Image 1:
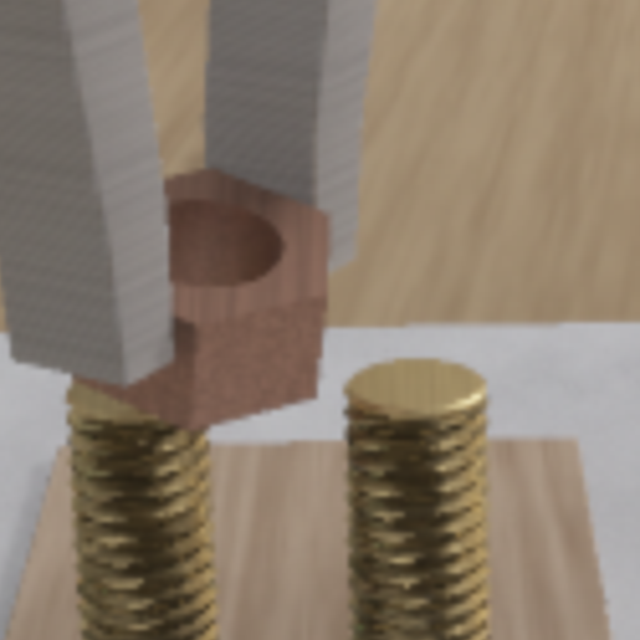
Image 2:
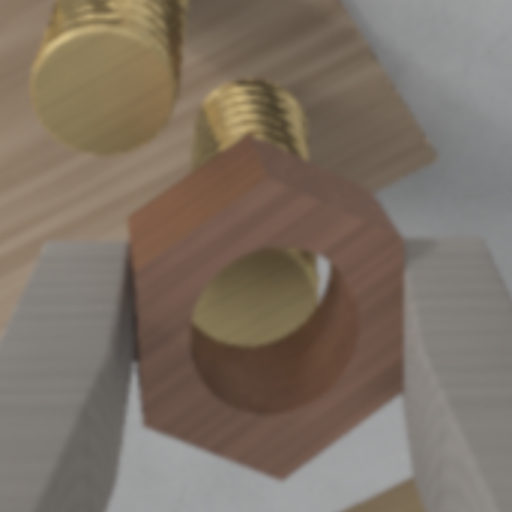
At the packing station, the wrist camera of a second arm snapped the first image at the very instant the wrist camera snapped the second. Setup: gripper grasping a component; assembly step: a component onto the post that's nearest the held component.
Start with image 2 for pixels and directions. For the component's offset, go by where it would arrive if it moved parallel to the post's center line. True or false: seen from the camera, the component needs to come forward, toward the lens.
False
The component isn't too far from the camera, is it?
No, it isn't.
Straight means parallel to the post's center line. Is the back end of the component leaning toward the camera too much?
Yes
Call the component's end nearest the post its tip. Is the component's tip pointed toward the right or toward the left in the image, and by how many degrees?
Toward the left, 9°
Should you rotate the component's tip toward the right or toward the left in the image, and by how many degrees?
Toward the right, 9°
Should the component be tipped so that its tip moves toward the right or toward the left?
Its tip should move toward the right.
